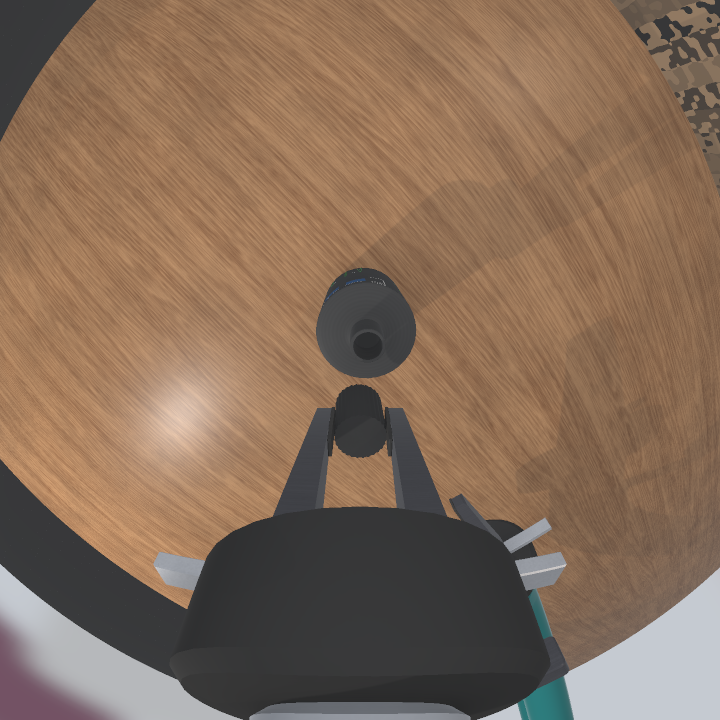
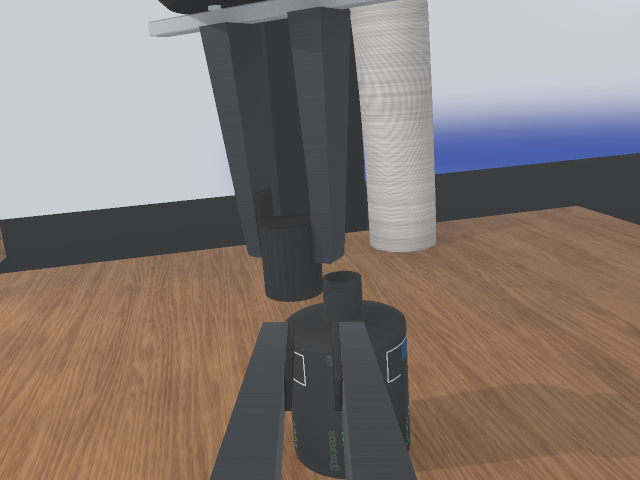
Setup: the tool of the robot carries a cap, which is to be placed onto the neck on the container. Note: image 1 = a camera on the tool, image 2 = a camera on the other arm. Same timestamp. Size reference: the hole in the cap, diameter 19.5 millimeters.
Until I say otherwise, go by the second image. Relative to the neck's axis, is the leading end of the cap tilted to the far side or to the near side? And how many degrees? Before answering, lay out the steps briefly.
Leading end at [294, 291]
30 mm back along its center line: [289, 221]
If it were straight, that would be at [288, 221]
The difference has a component of 0.3 px to the near side
At about 0.56 px/mm, that's 0.3 / 0.56 = 0.5 mm
Its rear end leans asin(0.5 / 30) = 1° that way, so its leading end points to the far side
Answer: far side, 1°
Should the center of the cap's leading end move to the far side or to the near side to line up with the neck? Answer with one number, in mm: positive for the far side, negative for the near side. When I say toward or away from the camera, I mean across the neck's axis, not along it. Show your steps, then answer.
The second image: leading end at [294, 291], neck at [341, 276]
The first image: leading end at [358, 404], neck at [367, 346]
Let g be the gap along the axis, d the offset away from the second image's camera, and s the offset to the right in the second image
s ≈ -21.0 mm
In the second image it looks -4.9 mm out along the axis: 0.95 g + 0.32 d + 0.01 s = -4.9
In the first image it looks 30.1 mm out along the axis: 0.35 g - 0.84 d - 0.41 s = 30.1
Solving: g = 3.2 mm, d = -24.2 mm
Answer: 24.2
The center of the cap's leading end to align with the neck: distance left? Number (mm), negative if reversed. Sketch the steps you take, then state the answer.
Leading end at [294, 291], neck at [341, 276]
Gap along the axis ≈ 3.2 mm
Pushed straight on, it lands at [294, 298]
Its miss has a component of 48.0 px left
Scale that way ≈ 2.28 px/mm
Offset = 48.0 / 2.28 = 21.1 mm
Answer: -21.1
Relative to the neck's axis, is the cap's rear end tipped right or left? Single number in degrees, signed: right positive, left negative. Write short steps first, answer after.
Leading end at [294, 291]
30 mm back along its center line: [289, 221]
If it were straight, that would be at [288, 221]
The difference has a component of 0.7 px right
At about 2.47 px/mm, that's 0.7 / 2.47 = 0.3 mm
Its rear end leans asin(0.3 / 30) = 1° that way, so its leading end points left
Answer: 1
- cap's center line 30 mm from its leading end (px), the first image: [360, 437]
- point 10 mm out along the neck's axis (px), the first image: [368, 353]
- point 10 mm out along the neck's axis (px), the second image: [340, 255]
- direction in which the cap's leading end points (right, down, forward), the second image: [0.06, 0.96, 0.27]
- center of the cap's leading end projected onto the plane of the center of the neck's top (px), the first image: [358, 401]
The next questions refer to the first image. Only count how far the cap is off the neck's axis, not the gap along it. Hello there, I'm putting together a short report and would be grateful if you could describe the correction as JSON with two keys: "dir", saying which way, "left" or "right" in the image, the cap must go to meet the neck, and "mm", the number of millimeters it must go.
{"dir": "right", "mm": 6.7}
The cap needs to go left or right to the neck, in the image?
Right
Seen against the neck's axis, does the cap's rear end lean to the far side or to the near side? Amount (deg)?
far side, 1°
